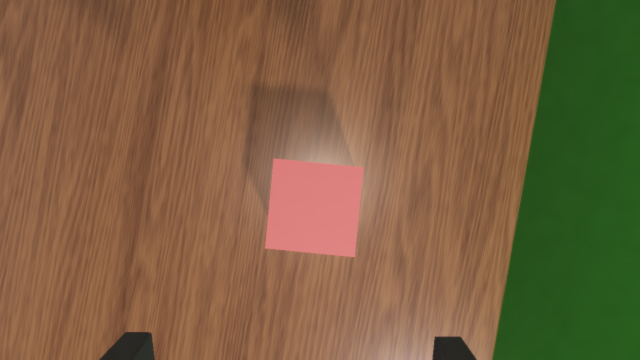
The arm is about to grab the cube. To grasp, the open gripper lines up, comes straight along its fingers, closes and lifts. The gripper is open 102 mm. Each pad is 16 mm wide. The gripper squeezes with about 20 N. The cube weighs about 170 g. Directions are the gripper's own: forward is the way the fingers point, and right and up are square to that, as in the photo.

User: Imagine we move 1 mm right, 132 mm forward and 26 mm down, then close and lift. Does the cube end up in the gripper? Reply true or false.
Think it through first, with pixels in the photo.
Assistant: Open fingertips: [237, 253] and [380, 255]
Their height above the table: 29 mm
Way in: clear.
The fingers overlap it by 12 mm from their tips.
They only catch its edge, so the first finger pushes it aside.
Answer: false

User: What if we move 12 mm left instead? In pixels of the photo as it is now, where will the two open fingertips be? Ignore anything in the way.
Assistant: [122, 350] and [400, 354]

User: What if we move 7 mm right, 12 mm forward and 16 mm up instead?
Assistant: [180, 293] and [445, 296]
